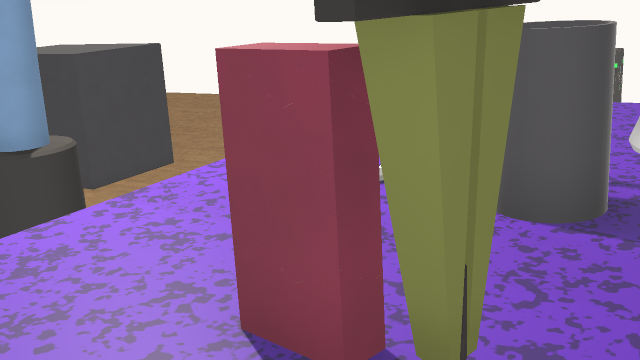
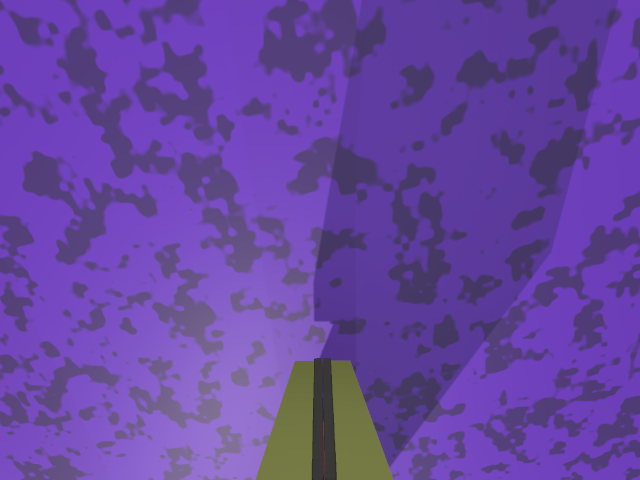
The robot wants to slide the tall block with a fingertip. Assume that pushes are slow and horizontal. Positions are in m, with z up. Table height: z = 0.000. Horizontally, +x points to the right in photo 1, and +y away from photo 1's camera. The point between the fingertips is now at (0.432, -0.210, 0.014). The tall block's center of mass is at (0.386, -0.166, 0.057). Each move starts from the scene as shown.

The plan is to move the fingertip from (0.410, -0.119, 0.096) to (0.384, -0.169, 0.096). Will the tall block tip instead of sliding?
Yes

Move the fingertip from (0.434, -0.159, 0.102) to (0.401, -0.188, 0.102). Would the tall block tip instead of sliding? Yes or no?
Yes

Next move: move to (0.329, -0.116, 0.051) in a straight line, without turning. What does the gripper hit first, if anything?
The tall block

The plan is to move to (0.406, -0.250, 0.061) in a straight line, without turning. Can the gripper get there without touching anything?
Yes
